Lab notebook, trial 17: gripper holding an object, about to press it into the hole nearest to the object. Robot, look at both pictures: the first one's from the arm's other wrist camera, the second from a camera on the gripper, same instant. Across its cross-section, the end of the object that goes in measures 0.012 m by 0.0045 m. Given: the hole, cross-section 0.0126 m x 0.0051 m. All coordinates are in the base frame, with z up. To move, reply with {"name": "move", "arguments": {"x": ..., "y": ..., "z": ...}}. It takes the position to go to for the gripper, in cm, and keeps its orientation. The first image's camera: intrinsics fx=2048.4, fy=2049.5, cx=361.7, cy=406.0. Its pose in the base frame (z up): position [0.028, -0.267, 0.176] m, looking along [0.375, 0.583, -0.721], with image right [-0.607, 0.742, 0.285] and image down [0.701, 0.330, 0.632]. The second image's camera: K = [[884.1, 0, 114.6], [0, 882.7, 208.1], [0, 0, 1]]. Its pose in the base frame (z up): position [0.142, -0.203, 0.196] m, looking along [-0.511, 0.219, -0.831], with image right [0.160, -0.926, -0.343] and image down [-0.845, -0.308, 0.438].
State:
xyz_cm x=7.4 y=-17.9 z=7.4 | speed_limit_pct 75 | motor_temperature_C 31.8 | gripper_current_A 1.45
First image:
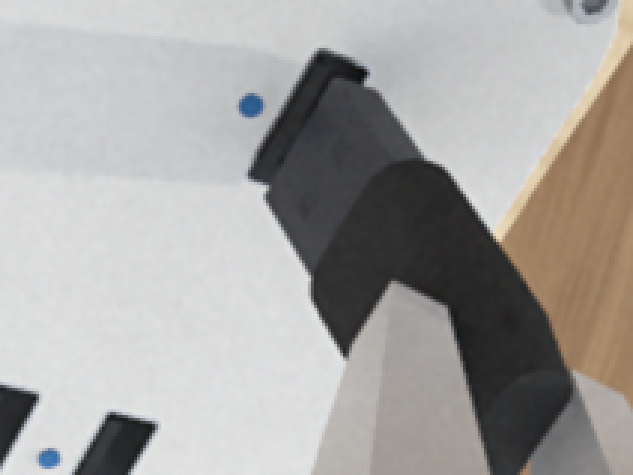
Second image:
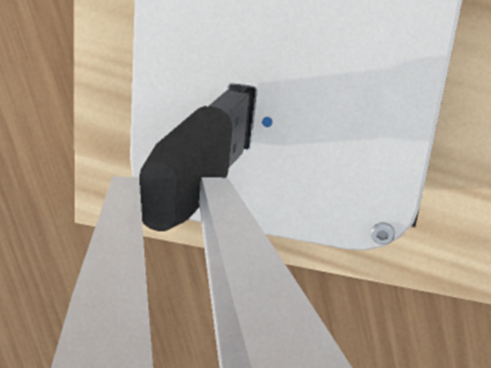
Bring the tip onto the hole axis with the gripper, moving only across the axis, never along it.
{"name": "move", "arguments": {"x": 7.4, "y": -17.9, "z": 7.4}}

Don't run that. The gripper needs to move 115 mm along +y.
{"name": "move", "arguments": {"x": 7.4, "y": -6.4, "z": 7.4}}
